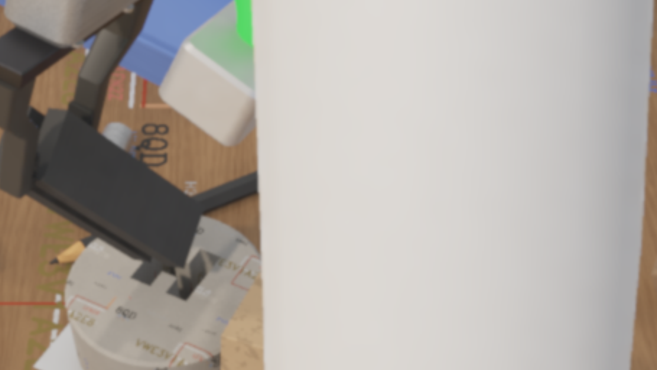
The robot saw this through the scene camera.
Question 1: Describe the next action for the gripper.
Tilt the grasped part's tail end 30° to the right and 14° away from the viewer, pivoting on its tip. Twist it 4° clockwise, as seen from its tail end. Shift the grasped part 0.9 mm to the right and 0.8 mm toward the viewer. Then push it straight in.
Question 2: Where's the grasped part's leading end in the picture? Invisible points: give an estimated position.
(168, 233)
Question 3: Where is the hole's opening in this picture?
(175, 267)
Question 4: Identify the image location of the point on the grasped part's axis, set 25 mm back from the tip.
(133, 210)
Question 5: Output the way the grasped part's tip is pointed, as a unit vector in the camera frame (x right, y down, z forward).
[0.50, 0.27, 0.82]
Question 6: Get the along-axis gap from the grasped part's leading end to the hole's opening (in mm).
20.1
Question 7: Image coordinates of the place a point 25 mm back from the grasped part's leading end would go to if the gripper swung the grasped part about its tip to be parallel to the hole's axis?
(162, 190)
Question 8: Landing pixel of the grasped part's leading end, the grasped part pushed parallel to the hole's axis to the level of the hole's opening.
(173, 266)
